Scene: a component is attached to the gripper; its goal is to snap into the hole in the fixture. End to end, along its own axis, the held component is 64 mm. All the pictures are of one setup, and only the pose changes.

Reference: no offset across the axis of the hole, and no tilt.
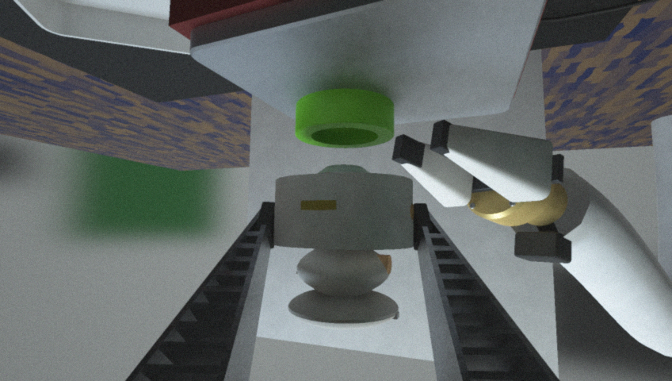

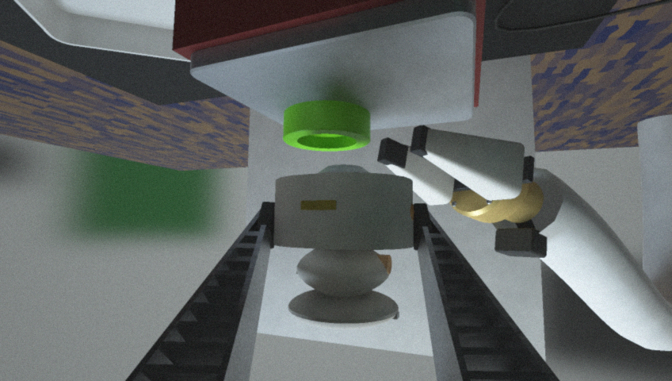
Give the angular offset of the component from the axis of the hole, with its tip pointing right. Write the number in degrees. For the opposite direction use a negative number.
0

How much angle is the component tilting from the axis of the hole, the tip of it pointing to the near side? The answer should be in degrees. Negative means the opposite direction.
0

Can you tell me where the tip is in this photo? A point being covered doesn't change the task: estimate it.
x=344, y=167

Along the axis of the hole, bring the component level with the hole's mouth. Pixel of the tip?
x=344, y=131

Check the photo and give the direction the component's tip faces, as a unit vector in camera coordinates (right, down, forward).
[0.01, -0.99, 0.10]

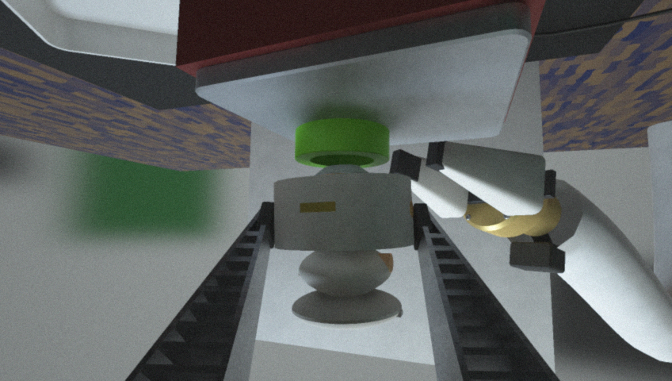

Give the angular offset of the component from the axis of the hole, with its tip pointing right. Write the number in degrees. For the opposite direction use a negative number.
-2

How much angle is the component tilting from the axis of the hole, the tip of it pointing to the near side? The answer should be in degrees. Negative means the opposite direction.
1

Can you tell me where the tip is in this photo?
x=342, y=167

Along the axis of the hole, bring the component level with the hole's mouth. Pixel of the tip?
x=342, y=157

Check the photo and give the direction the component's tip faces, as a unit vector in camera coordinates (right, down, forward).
[-0.03, -1.00, 0.09]

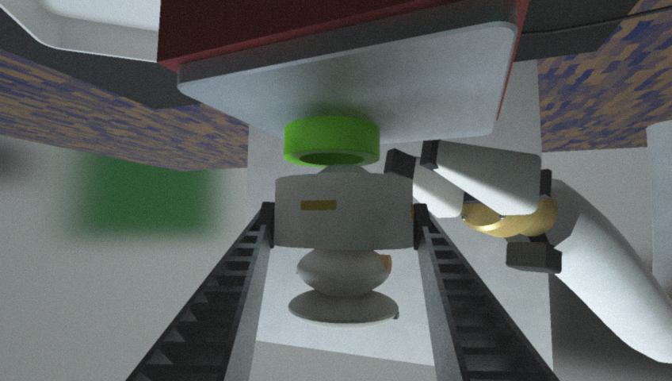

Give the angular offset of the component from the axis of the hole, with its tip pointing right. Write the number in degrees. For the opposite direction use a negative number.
0

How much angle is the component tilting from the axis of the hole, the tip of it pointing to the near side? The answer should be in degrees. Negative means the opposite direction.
0

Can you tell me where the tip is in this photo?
x=344, y=167

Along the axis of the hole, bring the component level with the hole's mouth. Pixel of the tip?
x=344, y=157

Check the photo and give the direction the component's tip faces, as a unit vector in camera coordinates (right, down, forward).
[0.01, -0.99, 0.10]

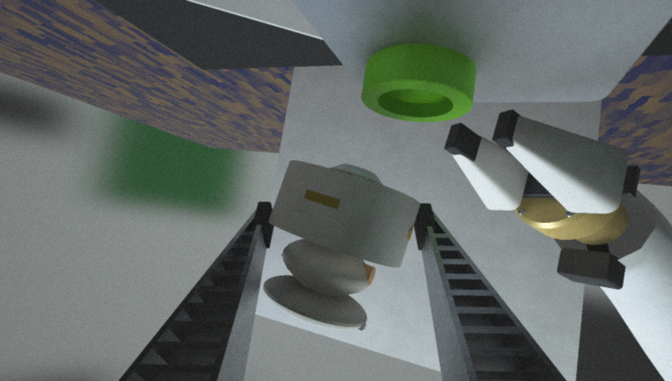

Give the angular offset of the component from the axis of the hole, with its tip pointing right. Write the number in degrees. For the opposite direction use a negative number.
10

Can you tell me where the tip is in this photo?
x=358, y=169

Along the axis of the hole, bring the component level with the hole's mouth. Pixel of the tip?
x=368, y=109

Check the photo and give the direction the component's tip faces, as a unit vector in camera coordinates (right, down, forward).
[0.32, -0.95, 0.07]

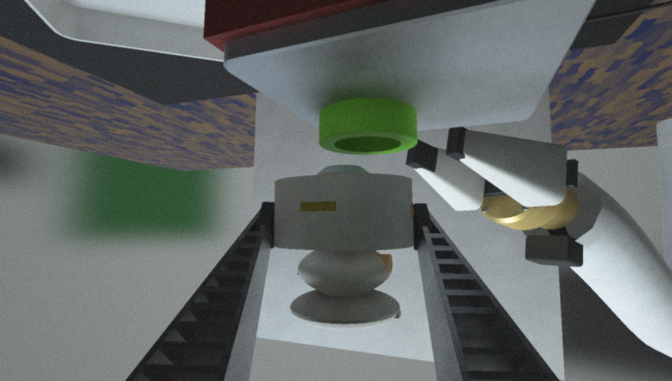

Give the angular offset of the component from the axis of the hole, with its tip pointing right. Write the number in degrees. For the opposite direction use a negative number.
-1

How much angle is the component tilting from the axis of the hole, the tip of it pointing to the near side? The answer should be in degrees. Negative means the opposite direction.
1

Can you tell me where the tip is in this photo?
x=343, y=167

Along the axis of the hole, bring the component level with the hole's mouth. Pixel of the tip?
x=343, y=144

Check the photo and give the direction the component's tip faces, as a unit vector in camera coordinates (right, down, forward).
[-0.01, -1.00, 0.09]

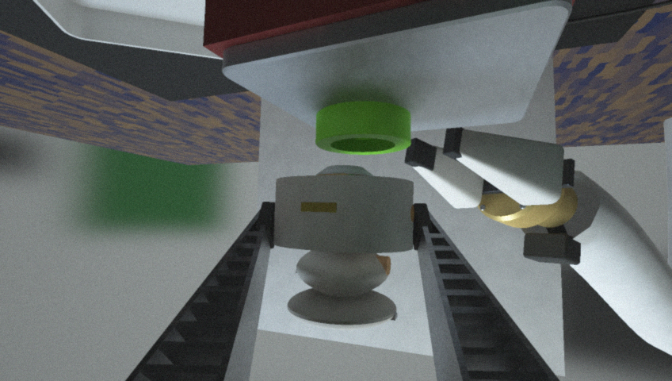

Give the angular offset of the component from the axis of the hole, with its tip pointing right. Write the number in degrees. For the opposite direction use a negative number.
1

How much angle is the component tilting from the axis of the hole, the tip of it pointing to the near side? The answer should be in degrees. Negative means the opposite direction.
1

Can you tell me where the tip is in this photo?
x=345, y=167

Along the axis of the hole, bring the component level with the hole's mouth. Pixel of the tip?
x=345, y=141

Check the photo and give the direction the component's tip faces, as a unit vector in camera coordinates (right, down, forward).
[0.03, -1.00, 0.07]

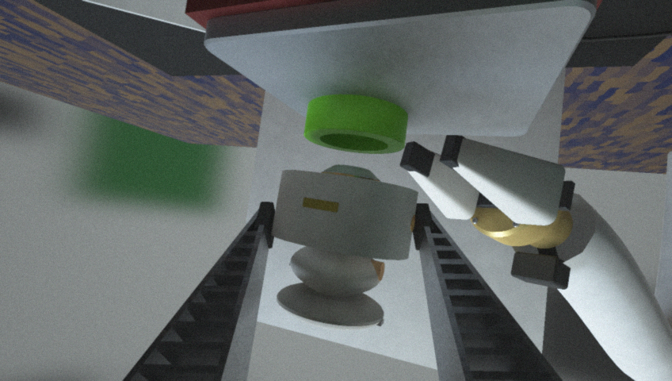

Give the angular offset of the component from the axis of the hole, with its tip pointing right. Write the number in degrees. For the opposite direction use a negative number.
2

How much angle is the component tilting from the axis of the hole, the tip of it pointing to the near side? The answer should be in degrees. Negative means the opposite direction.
1

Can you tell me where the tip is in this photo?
x=352, y=168

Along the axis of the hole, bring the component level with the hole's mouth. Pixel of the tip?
x=355, y=144

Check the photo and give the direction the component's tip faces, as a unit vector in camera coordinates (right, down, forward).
[0.16, -0.99, 0.05]
